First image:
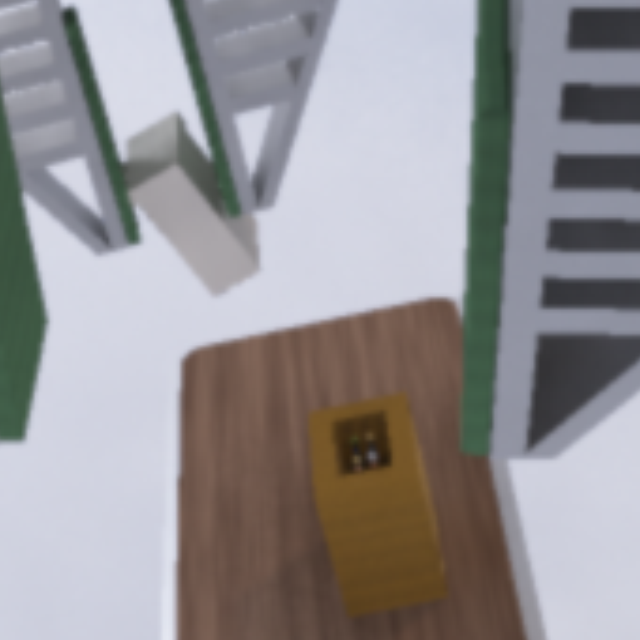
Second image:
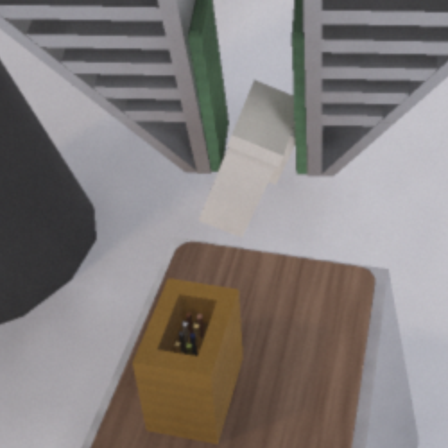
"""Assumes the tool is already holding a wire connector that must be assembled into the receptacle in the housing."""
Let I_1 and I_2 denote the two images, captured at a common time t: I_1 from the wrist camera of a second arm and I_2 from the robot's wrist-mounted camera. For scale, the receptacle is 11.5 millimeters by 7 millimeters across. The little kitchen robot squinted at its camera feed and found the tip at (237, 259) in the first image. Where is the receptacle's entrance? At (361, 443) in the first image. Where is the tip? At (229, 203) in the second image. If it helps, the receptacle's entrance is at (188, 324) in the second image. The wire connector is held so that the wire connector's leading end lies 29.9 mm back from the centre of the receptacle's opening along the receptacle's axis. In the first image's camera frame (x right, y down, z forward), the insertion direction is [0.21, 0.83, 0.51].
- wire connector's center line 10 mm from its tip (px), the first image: (189, 199)
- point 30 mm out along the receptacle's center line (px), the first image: (309, 244)
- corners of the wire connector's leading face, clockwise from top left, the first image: (213, 248), (258, 222), (262, 272), (214, 299)
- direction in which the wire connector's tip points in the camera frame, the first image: [0.52, 0.70, 0.48]
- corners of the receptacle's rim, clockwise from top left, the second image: (179, 294), (217, 300), (197, 356), (156, 349)
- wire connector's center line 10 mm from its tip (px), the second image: (250, 155)
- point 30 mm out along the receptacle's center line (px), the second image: (171, 194)
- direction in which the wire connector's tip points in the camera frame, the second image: [-0.34, 0.74, 0.58]
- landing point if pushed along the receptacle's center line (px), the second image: (238, 333)
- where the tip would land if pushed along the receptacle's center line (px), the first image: (293, 456)
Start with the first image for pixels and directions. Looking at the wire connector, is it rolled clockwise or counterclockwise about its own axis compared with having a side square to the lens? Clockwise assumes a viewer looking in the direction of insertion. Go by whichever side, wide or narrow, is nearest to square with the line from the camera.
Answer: clockwise
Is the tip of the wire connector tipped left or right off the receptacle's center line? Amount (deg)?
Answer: 19.7° right
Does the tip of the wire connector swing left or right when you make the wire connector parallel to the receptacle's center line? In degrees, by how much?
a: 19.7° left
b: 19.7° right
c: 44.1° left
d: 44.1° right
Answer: a
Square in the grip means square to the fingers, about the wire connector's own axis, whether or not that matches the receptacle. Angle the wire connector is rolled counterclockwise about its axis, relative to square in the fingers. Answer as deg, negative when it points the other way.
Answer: -8.0
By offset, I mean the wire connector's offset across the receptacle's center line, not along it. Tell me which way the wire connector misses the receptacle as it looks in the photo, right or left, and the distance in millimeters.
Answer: Left, 8.7 millimeters
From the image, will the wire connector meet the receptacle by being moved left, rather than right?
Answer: No
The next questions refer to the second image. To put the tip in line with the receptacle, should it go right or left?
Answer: left
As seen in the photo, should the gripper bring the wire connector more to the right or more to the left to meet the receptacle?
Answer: It should bring it more to the left.
